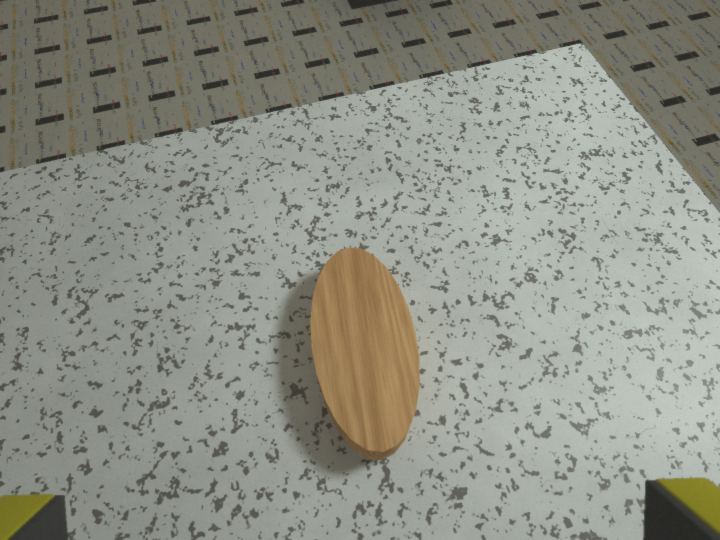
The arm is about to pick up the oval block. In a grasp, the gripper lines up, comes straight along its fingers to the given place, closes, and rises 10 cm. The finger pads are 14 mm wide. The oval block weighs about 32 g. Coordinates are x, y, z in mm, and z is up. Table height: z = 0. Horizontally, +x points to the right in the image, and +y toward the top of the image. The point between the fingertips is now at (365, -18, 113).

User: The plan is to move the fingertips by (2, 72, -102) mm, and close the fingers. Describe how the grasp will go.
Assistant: It's held firmly, and lifts cleanly.

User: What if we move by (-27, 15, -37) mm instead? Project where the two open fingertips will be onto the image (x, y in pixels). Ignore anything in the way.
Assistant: (49, 472) and (457, 462)

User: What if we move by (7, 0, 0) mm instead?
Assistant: (105, 529) and (678, 514)

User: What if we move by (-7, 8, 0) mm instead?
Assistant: (42, 483) and (593, 469)

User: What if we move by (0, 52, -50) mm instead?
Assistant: (191, 353) and (524, 346)

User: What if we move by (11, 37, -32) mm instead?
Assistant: (204, 385) and (592, 376)

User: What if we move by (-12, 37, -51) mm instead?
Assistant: (144, 403) and (491, 395)
